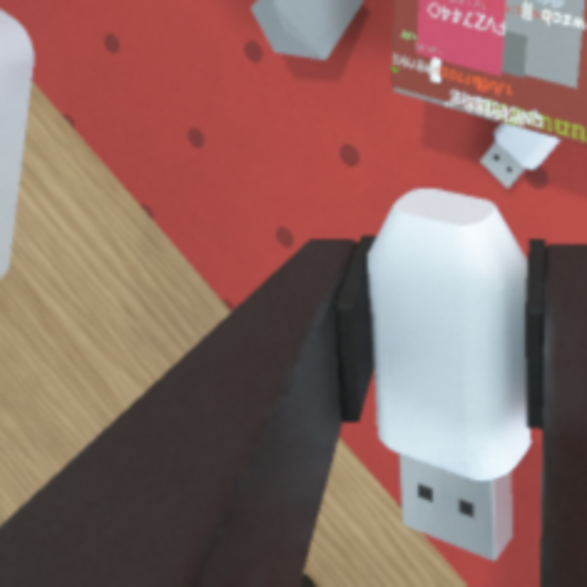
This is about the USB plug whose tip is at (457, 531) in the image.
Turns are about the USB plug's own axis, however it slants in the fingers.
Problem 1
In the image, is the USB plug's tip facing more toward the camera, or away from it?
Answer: away
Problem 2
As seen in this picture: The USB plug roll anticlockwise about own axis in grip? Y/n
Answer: no
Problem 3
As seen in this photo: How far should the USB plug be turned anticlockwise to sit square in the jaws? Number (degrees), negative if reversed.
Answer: 25
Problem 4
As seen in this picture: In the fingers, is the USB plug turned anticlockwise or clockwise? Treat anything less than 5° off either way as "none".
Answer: clockwise
